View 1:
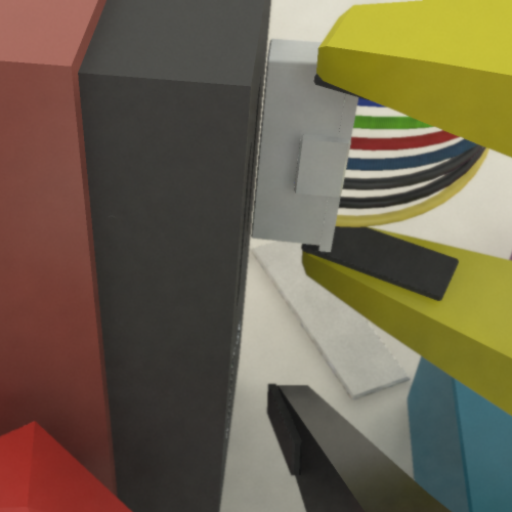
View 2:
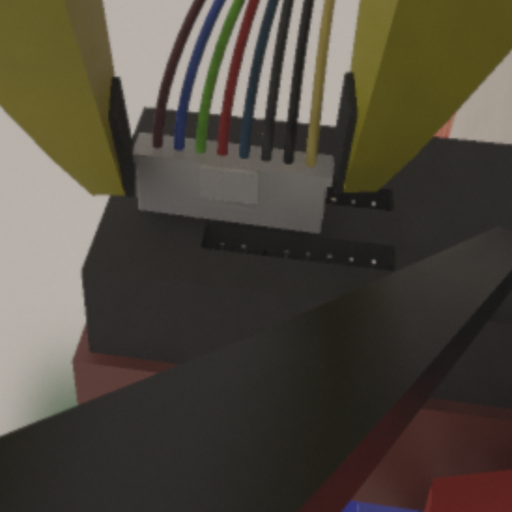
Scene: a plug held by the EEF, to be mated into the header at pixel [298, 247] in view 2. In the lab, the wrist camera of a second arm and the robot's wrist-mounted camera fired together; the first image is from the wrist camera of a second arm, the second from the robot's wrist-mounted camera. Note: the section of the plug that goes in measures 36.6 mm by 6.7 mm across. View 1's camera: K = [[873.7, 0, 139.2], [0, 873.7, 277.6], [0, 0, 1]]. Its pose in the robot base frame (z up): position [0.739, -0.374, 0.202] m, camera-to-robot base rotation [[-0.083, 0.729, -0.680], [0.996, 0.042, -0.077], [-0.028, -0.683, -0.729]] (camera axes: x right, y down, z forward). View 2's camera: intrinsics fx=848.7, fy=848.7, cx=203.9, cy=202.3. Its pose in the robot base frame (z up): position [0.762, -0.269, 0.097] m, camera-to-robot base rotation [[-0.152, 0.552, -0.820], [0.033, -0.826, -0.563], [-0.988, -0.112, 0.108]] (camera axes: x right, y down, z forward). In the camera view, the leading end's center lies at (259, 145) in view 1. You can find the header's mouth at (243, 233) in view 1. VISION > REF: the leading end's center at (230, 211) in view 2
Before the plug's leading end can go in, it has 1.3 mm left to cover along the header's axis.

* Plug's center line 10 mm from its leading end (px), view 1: (320, 151)
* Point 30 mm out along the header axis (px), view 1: (421, 252)
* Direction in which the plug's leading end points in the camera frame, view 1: [-0.98, -0.11, 0.14]
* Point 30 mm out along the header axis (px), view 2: (313, 117)
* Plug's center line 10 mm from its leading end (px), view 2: (232, 172)
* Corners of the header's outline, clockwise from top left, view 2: (206, 223), (394, 245), (395, 271), (200, 248)
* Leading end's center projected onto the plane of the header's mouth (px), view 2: (230, 216)
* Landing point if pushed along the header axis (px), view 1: (252, 145)
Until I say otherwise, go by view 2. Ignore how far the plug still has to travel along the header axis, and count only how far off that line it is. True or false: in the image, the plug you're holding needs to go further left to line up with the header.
False
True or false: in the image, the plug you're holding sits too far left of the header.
True
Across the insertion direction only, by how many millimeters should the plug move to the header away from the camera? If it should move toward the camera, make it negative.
-7.3 mm
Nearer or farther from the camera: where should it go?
nearer
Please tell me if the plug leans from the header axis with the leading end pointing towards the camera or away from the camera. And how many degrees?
0°
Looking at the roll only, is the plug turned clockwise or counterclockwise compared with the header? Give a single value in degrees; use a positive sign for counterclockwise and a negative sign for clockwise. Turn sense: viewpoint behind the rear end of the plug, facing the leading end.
-1
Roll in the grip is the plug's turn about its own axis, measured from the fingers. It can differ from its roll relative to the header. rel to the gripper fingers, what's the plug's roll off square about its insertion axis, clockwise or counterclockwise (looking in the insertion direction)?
clockwise
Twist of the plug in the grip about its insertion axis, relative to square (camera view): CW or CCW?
CW
